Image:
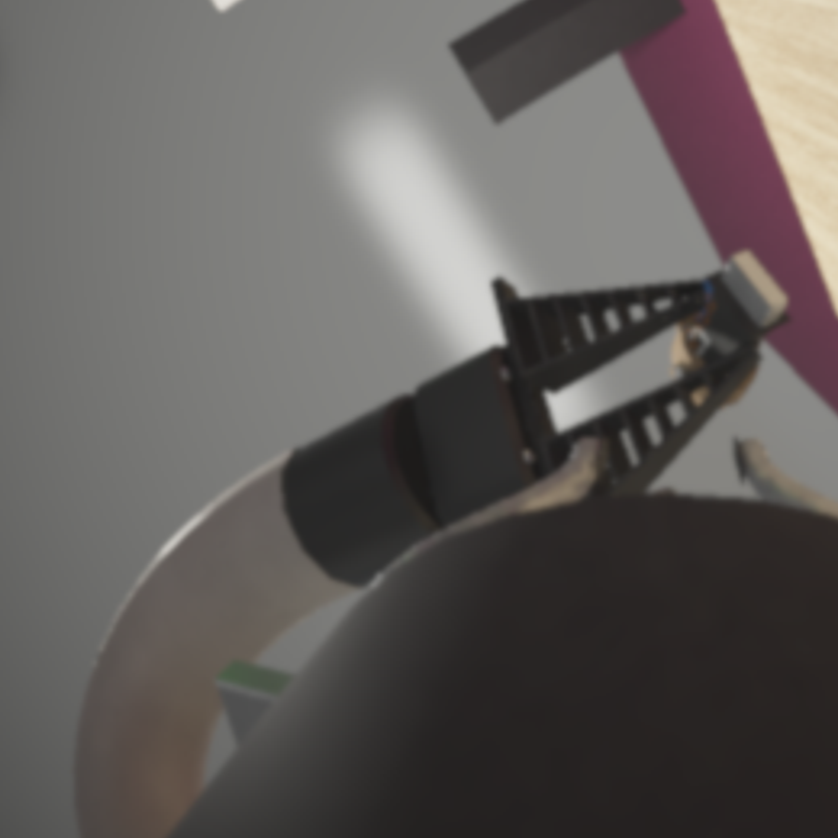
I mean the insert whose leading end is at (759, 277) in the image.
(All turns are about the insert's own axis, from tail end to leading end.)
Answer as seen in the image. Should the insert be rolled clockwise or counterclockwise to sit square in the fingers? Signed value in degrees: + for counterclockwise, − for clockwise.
-13
